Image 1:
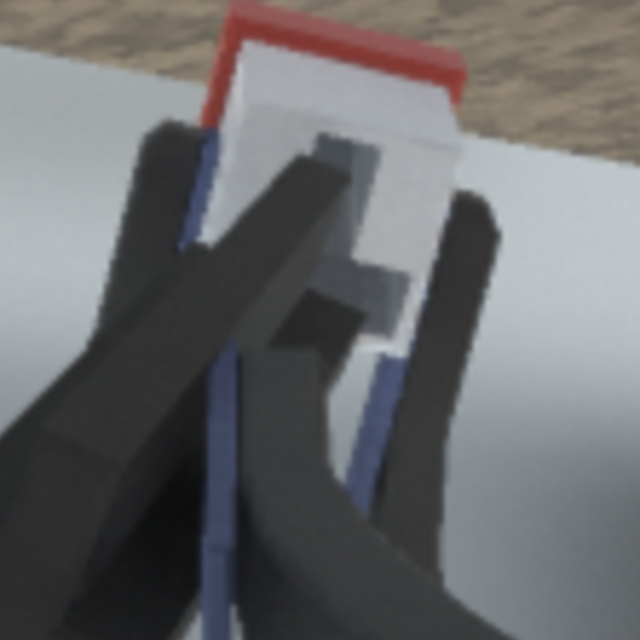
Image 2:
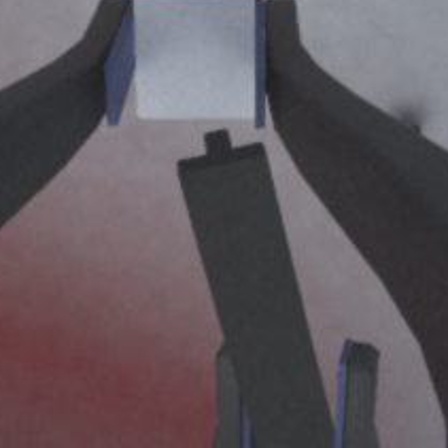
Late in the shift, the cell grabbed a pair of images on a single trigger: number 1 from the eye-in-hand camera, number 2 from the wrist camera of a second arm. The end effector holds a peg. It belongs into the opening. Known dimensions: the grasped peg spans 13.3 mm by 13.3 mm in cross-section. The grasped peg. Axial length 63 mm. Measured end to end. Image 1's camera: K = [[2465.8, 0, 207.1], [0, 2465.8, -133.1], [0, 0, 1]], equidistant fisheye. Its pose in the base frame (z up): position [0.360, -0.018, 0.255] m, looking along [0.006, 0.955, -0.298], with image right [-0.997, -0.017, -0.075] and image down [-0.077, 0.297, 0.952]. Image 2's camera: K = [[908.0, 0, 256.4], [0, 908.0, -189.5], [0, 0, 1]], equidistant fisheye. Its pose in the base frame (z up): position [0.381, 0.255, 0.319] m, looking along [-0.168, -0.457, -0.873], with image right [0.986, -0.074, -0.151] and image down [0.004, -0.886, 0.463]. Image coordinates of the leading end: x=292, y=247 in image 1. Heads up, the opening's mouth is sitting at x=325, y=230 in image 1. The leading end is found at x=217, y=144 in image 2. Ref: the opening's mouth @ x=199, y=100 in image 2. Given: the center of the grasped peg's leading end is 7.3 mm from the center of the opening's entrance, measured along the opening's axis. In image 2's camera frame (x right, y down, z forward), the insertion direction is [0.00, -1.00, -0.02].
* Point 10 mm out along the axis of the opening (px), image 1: x=329, y=273
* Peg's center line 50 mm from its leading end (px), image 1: x=107, y=479
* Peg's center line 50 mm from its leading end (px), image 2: x=284, y=394
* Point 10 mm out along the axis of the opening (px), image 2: x=200, y=161
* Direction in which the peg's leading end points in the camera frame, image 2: [-0.21, -0.98, -0.04]
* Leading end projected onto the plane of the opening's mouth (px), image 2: x=217, y=99
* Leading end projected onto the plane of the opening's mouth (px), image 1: x=291, y=216
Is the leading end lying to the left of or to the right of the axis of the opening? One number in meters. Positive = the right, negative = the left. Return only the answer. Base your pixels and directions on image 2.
0.0027
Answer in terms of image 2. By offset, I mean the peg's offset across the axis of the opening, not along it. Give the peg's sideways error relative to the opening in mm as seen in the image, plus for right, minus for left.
+2.7 mm
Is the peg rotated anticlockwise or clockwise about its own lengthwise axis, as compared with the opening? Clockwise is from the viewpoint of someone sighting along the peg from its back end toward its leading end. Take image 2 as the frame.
Clockwise
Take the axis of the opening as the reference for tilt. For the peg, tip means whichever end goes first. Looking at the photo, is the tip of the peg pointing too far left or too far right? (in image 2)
It's pointing too far left.
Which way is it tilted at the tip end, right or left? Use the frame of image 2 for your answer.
left
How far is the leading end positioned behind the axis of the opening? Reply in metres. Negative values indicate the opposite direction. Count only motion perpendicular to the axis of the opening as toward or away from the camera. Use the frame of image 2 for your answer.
0.0002
